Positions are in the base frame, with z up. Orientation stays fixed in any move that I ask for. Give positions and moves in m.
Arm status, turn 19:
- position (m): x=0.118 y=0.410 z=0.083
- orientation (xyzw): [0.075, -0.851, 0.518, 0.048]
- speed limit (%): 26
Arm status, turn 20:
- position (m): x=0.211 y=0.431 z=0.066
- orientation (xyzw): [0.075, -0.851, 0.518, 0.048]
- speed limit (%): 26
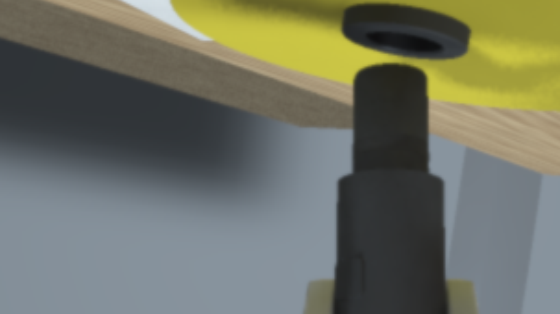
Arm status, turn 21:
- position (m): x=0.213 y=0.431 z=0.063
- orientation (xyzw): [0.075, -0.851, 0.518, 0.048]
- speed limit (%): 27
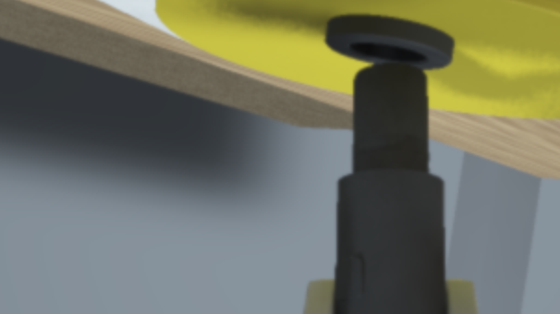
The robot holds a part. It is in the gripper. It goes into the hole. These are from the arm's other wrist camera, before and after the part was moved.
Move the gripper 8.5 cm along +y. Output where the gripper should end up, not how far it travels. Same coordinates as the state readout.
x=0.213 y=0.516 z=0.063
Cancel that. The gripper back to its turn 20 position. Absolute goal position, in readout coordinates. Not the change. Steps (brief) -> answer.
Now at x=0.213 y=0.431 z=0.063
Move by x=-0.002 y=0.000 z=0.003
x: 0.213 - 0.002 = 0.211
y: 0.431 + 0.000 = 0.431
z: 0.063 + 0.003 = 0.066
Final answer: x=0.211 y=0.431 z=0.066
